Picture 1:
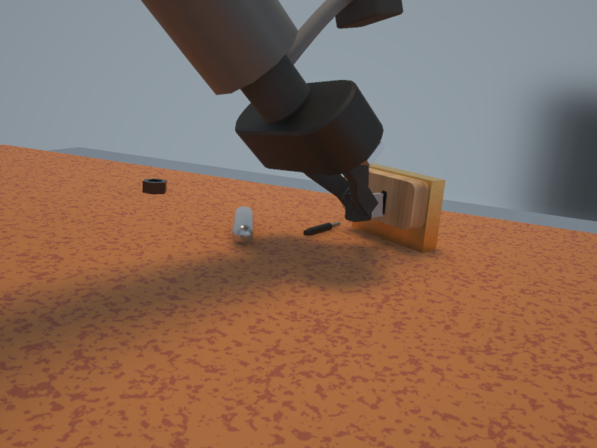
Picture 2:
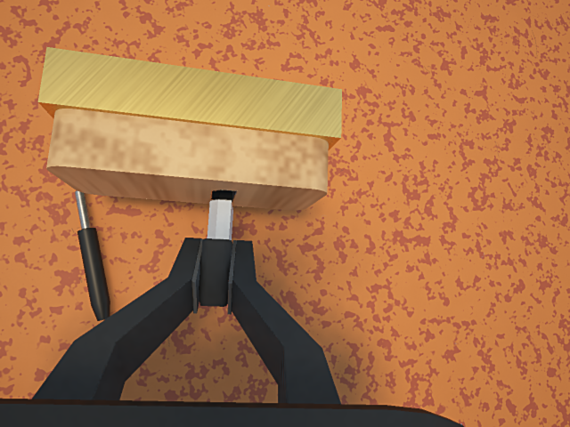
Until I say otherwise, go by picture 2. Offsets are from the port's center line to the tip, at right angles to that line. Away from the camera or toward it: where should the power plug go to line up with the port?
Toward it
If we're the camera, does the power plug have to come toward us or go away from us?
toward us
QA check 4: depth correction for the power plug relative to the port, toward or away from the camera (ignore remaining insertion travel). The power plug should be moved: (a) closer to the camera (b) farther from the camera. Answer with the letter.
a
